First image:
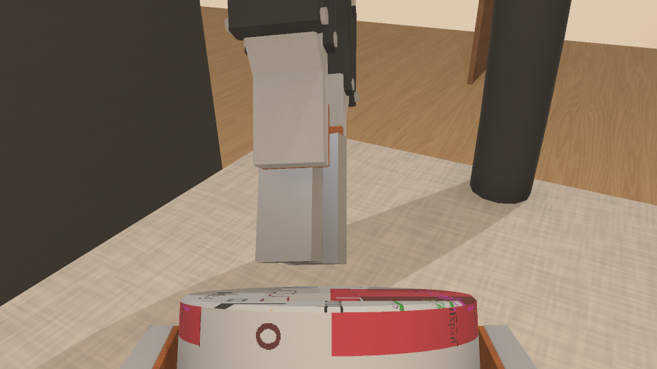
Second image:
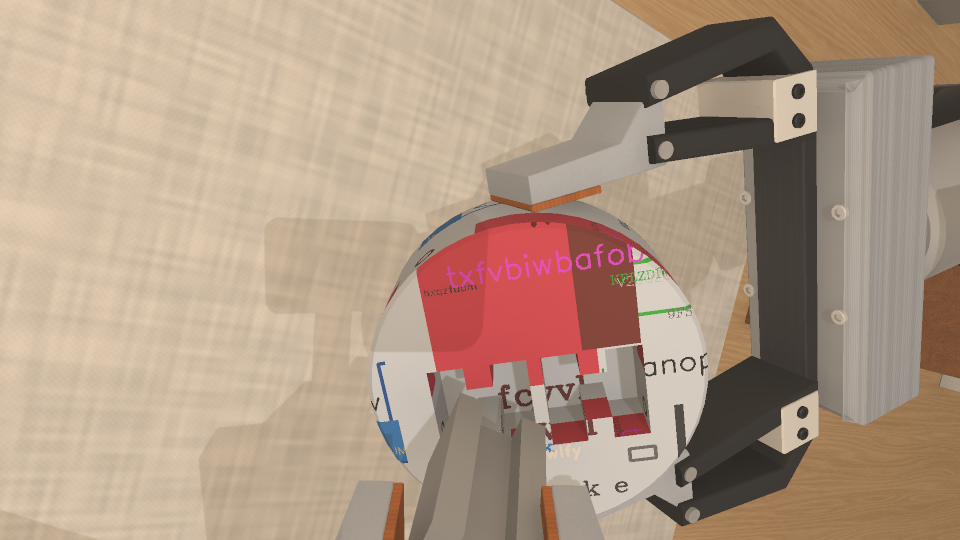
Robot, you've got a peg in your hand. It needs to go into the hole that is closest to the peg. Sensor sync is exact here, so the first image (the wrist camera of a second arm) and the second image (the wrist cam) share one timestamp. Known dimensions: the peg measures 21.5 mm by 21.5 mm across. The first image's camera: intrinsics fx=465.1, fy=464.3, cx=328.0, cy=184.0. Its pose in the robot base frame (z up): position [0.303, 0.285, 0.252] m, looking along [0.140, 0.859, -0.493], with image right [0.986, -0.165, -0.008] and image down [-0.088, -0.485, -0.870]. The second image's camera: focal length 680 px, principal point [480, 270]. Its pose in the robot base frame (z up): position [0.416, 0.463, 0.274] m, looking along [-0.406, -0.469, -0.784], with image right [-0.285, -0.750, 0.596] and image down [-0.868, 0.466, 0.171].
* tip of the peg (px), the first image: [301, 263]
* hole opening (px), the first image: [314, 290]
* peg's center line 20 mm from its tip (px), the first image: [303, 203]
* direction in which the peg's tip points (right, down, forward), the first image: [-0.01, 0.98, -0.21]
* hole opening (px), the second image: [483, 410]
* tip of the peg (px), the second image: [485, 445]
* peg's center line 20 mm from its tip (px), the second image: [478, 499]
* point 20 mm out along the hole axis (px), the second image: [481, 457]
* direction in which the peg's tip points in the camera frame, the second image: [0.08, -0.33, 0.94]
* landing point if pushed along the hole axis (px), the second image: [486, 425]
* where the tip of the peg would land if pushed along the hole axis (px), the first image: [301, 290]

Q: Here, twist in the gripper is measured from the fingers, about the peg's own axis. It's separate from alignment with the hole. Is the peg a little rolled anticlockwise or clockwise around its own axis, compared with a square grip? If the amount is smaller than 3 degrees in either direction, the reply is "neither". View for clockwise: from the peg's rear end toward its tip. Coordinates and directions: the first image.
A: clockwise

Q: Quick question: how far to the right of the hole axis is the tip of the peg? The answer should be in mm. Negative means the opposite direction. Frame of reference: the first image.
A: -4

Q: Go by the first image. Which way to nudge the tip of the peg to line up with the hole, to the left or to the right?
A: right

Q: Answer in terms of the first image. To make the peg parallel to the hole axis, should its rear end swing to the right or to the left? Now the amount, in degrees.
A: 1 degree left

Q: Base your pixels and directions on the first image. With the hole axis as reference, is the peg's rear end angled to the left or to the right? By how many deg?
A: 1 degree right

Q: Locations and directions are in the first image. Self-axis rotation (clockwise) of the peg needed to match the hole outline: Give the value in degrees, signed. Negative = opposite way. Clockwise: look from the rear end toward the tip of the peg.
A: -32

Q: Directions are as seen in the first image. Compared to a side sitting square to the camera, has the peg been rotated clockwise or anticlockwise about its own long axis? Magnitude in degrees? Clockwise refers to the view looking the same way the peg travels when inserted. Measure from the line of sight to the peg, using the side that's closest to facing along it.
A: 35 degrees clockwise

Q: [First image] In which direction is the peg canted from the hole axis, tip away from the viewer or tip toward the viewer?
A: toward
